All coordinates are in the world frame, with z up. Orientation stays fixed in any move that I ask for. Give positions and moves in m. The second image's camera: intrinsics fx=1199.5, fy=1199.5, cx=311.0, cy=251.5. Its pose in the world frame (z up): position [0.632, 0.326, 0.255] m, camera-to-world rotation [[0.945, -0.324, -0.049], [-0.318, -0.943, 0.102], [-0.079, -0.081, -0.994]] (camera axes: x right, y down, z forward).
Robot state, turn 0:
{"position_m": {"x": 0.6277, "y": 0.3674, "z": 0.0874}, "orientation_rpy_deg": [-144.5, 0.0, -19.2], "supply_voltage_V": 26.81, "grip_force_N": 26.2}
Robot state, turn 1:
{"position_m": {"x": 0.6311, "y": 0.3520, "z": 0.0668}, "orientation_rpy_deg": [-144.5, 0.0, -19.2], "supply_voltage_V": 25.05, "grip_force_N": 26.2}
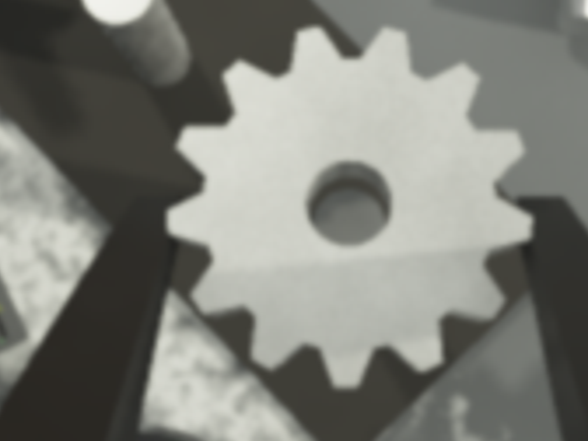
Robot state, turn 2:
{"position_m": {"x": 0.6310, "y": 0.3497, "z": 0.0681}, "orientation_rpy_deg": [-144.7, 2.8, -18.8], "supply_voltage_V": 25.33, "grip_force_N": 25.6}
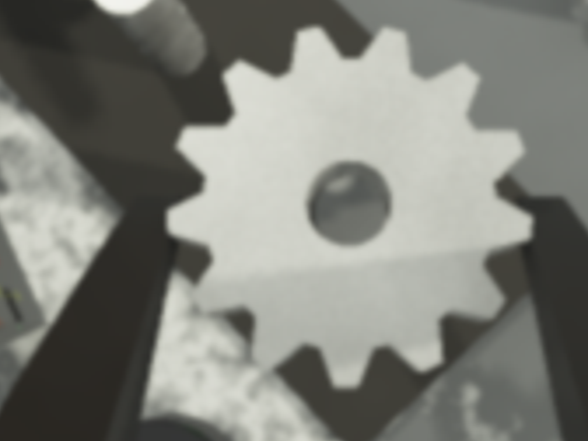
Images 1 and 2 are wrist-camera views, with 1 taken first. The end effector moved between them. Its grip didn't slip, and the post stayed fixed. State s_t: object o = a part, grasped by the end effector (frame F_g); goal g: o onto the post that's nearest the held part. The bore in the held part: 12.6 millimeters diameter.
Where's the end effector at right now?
{"x": 0.6310, "y": 0.3497, "z": 0.0681}

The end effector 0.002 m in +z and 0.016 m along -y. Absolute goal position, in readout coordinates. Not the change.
{"x": 0.6310, "y": 0.3337, "z": 0.0701}
